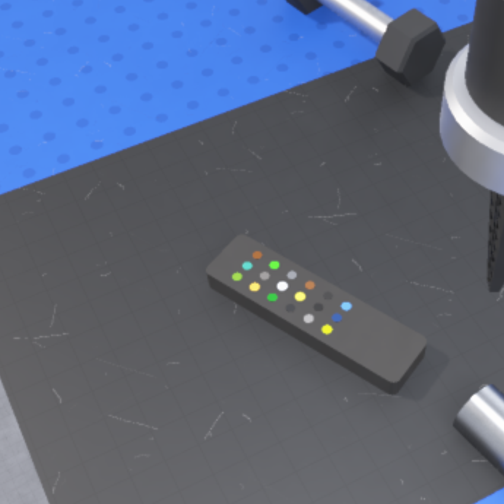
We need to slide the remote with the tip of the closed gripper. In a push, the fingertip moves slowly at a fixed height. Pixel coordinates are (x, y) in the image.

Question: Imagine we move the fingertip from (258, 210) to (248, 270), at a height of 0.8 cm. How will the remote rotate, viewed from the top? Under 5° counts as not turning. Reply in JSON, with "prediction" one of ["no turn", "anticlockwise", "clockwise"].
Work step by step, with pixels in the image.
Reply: In the image, it goes mostly down.
The center of mass is at (314, 311).
The push's line passes left of the center of mass.
Pushing down, left of the center of mass, turns it counterclockwise.
Answer: {"prediction": "anticlockwise"}
